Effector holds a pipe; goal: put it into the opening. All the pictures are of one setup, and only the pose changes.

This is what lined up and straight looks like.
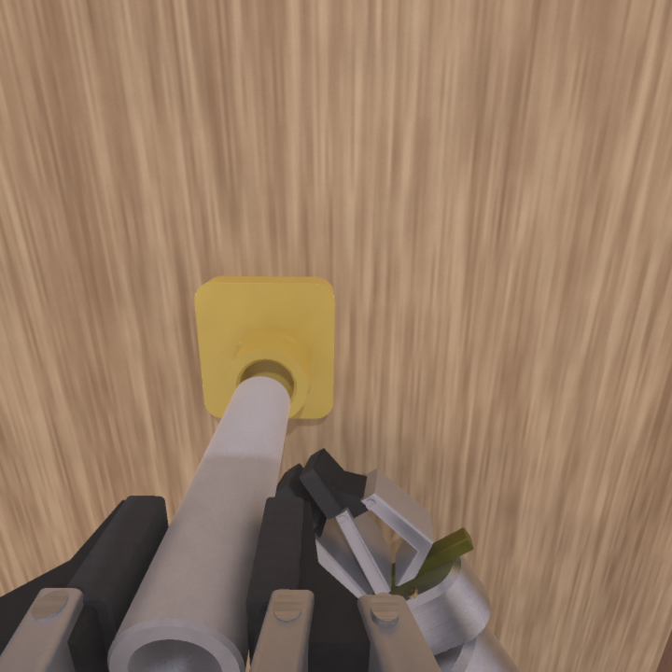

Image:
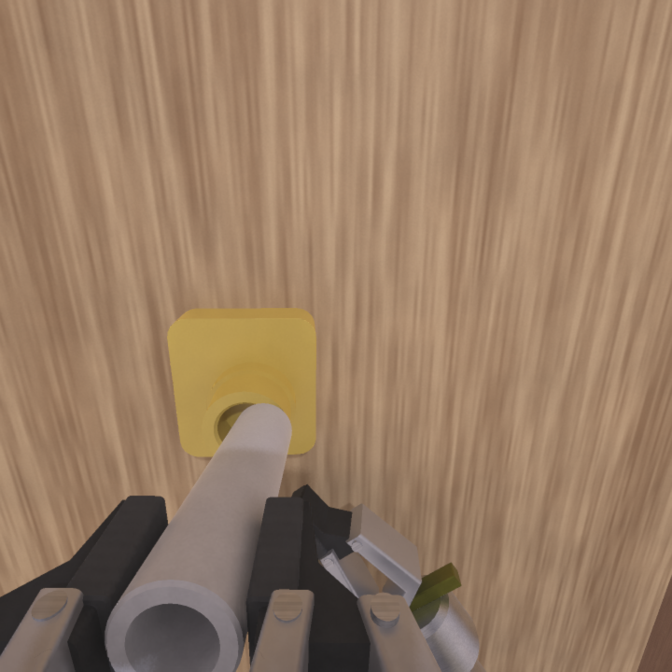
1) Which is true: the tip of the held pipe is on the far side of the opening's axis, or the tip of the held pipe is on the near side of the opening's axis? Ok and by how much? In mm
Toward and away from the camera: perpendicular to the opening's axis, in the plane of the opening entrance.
Near side, 3.0 mm
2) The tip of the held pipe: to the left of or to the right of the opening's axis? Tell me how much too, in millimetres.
Right, 6.7 mm
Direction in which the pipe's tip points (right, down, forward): [0.00, -0.13, 0.99]

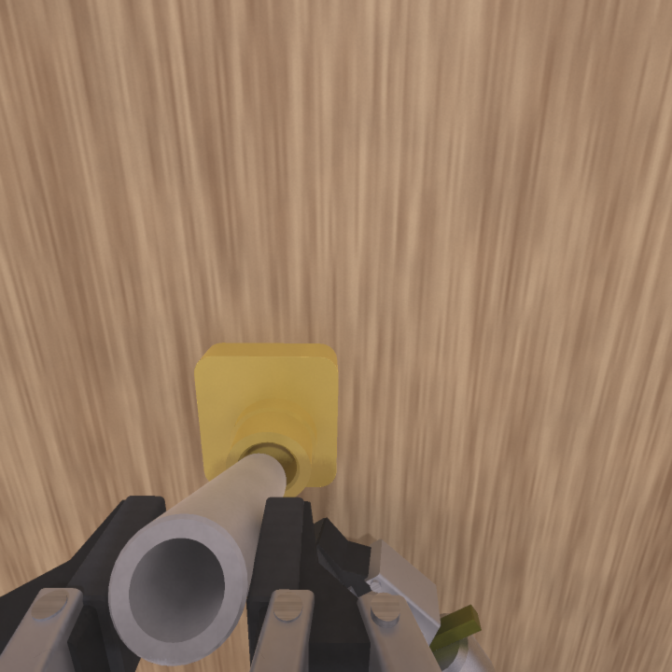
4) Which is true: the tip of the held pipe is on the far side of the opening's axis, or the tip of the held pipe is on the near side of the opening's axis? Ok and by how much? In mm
Far side, 2.0 mm
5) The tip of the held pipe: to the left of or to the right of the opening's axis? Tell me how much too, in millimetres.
Left, 2.9 mm
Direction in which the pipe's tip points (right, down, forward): [-0.03, 0.19, 0.98]

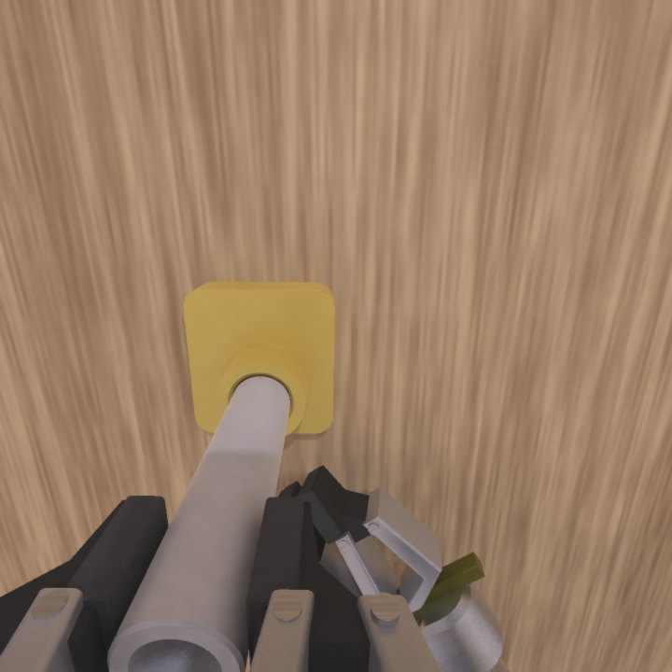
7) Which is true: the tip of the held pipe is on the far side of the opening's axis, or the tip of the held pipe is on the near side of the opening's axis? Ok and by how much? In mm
Near side, 0.2 mm
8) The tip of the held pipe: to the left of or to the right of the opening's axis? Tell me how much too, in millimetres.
Right, 0.3 mm
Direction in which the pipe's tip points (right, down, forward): [-0.01, -0.31, 0.95]
